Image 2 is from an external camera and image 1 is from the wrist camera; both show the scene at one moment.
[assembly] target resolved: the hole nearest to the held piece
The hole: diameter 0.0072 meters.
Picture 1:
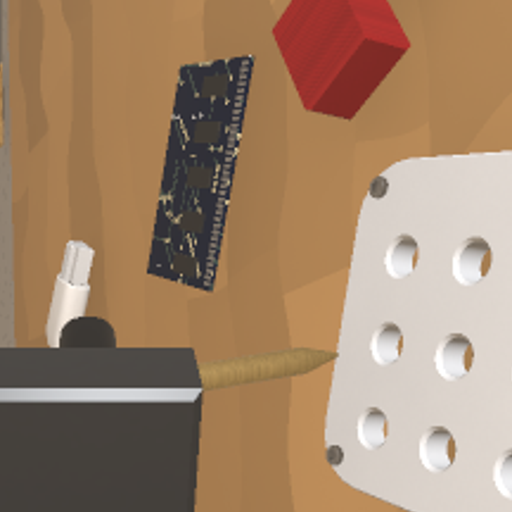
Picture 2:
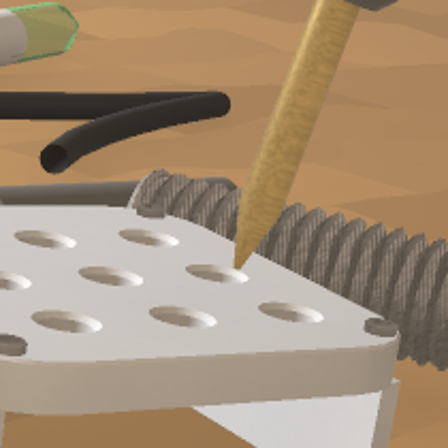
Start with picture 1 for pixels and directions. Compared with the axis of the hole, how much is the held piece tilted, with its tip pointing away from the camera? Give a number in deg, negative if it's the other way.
-4

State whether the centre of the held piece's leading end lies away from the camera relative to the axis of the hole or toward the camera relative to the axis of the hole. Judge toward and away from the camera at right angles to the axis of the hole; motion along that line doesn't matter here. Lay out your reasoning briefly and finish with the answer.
Picture 1: tip at (337, 354), hole at (386, 344)
Picture 2: tip at (236, 269), hole at (182, 316)
Let g be the gap along the axis, d the offset away from picture 1's camera, and s the offset downward in picture 1
s ≈ 2.9 mm
In picture 1 it looks 9.1 mm out along the axis: 0.73 g + 0.69 d - 0.01 s = 9.1
In picture 2 it looks 6.8 mm out along the axis: 0.96 g - 0.2 d + 0.18 s = 6.8
Solving: g = 7.6 mm, d = 5.2 mm
Answer: Away

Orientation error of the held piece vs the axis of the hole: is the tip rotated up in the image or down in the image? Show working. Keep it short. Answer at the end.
Tip at (337, 354)
20 mm back along its center line: (250, 369)
If it were straight, that would be at (255, 348)
The difference has a component of 21.4 px down in the image
At about 5.22 px/mm, that's 21.4 / 5.22 = 4.1 mm
Its tail end leans asin(4.1 / 20) = 12° that way, so its tip points up in the image
Answer: Up
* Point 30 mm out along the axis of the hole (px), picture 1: (262, 333)
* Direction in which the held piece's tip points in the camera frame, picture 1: [0.93, -0.16, 0.32]
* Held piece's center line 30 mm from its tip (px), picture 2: (326, 34)
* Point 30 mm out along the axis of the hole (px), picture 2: (219, 76)
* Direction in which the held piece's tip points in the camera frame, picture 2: [-0.35, 0.88, 0.32]
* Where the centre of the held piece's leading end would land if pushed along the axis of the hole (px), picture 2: (226, 328)
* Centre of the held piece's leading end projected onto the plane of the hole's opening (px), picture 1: (366, 357)

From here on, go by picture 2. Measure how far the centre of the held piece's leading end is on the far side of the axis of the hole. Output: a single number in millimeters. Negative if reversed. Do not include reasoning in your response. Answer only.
-2.0
